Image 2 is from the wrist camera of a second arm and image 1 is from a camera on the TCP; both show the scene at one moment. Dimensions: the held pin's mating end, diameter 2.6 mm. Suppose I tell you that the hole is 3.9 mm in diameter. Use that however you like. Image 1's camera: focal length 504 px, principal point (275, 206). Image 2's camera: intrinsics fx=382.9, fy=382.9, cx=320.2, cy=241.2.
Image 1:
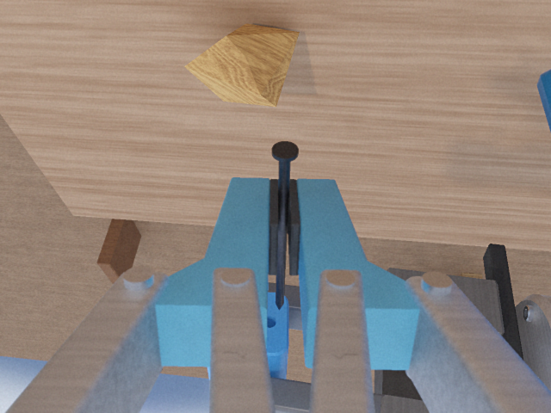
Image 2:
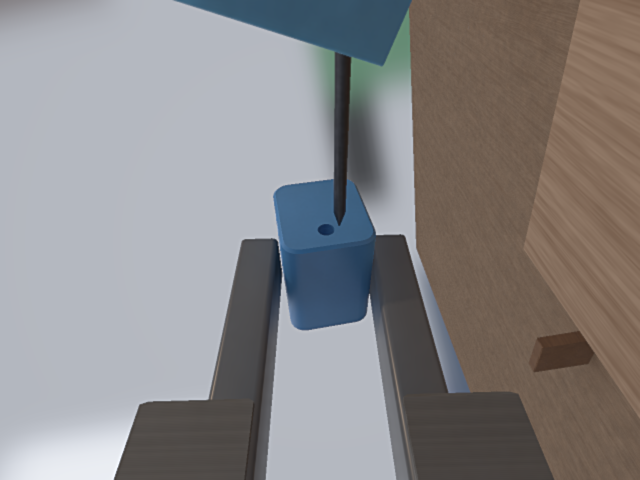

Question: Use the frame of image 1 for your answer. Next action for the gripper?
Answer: Shift the held pin 2.8 mm to the left and 2.5 mm nearer to the camera. Then slide it straight in.
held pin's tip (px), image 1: (279, 309)
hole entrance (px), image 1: (269, 321)
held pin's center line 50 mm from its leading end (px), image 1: (283, 195)
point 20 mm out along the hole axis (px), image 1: (270, 285)
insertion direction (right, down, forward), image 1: [-0.02, 0.68, 0.74]
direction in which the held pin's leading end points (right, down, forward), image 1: [-0.01, 0.68, 0.73]
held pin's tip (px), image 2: (339, 225)
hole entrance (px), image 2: (326, 229)
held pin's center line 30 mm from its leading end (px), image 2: (342, 89)
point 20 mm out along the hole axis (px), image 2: (325, 153)
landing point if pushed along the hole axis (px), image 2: (339, 236)
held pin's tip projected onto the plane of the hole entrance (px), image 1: (279, 315)
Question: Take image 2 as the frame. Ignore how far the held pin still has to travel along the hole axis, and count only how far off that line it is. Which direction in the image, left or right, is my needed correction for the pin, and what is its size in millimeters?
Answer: Left, 2.9 mm
